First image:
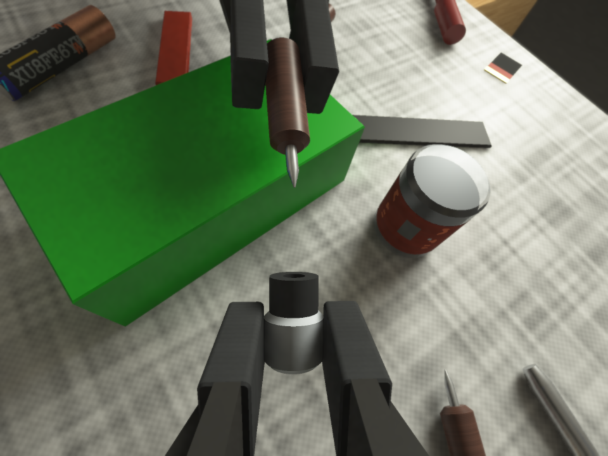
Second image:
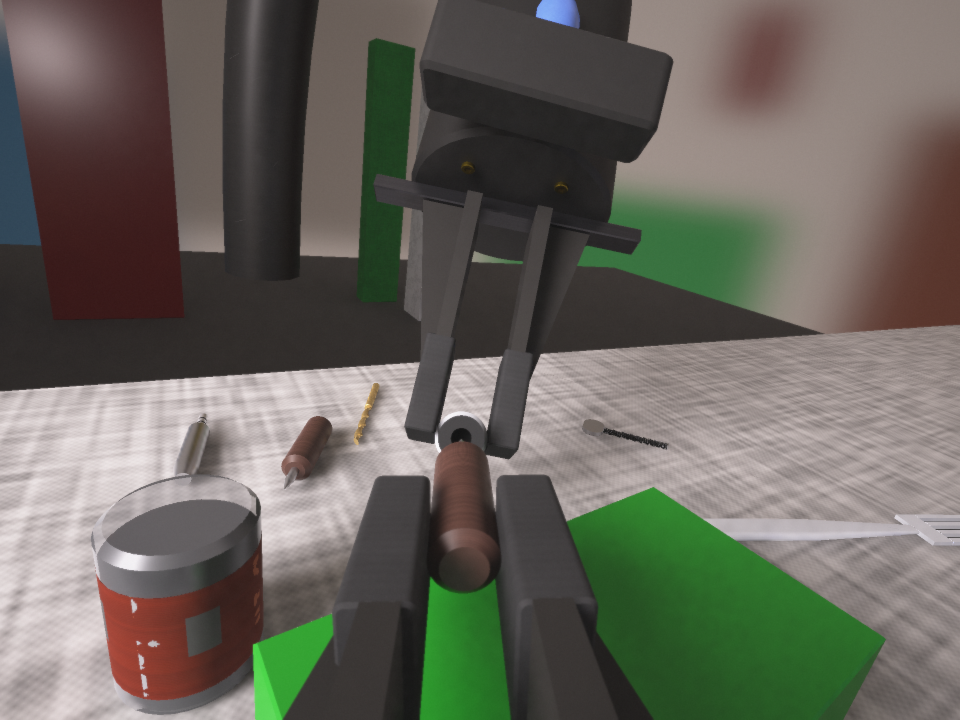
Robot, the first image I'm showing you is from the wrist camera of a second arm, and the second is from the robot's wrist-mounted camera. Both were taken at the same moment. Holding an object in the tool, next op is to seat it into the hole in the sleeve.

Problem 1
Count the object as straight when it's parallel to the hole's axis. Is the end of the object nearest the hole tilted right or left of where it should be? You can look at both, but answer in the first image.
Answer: right
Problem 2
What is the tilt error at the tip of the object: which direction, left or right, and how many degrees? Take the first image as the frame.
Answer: Right, 5°
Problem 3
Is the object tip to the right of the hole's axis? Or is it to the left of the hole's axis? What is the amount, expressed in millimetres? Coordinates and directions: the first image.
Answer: 0 mm
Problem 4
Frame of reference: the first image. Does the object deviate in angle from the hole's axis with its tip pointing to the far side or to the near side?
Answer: near side
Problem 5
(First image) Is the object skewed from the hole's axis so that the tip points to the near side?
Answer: yes
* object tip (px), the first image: (294, 187)
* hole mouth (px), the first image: (294, 275)
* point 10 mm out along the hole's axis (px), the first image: (294, 240)
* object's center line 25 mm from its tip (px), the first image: (287, 112)
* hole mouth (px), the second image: (461, 438)
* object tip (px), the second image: (461, 440)
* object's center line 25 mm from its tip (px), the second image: (462, 489)
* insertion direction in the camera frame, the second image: [-0.04, 0.13, 0.99]
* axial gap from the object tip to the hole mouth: 25 mm
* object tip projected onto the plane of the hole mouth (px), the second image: (461, 438)
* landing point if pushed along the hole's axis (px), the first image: (293, 275)
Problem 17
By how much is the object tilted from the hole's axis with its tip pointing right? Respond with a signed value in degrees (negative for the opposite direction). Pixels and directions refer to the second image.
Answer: -1
